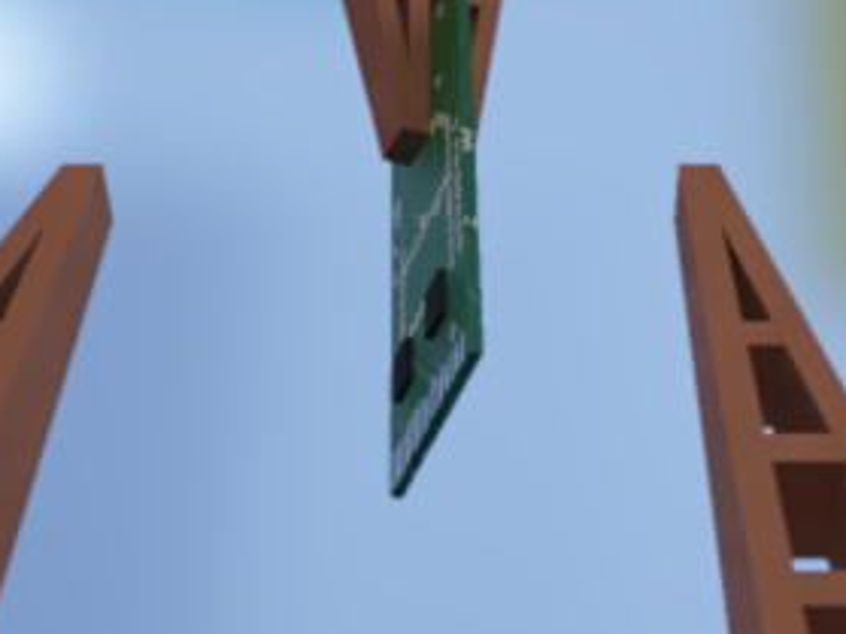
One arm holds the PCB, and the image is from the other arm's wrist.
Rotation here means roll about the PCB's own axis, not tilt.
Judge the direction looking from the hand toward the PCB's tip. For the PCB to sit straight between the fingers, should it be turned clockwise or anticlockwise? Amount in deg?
Anticlockwise, 7°

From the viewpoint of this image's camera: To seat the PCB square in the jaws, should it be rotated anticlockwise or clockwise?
Clockwise
